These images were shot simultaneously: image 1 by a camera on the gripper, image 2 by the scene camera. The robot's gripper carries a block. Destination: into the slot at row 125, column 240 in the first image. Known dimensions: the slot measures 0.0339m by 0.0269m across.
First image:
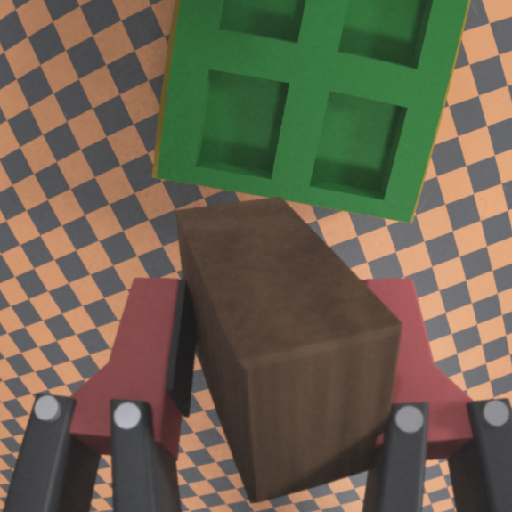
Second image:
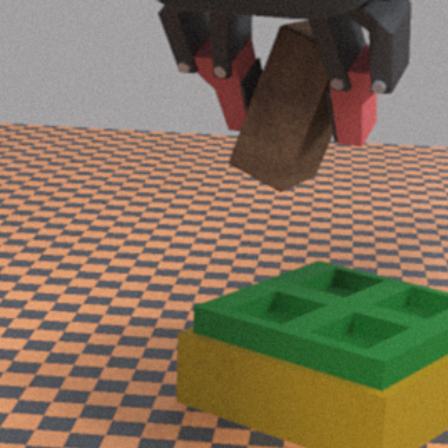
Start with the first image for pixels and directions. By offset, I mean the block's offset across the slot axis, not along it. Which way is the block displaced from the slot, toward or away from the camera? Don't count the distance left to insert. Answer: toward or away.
away
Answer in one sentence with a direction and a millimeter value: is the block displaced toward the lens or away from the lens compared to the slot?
It is displaced 17.7 mm away from the lens.
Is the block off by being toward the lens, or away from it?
Away from the lens, 17.7 mm.
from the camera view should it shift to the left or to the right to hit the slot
to the left
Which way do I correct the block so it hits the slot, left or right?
left
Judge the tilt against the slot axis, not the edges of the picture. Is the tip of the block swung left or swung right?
It's swung left.
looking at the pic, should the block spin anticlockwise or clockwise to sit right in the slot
clockwise
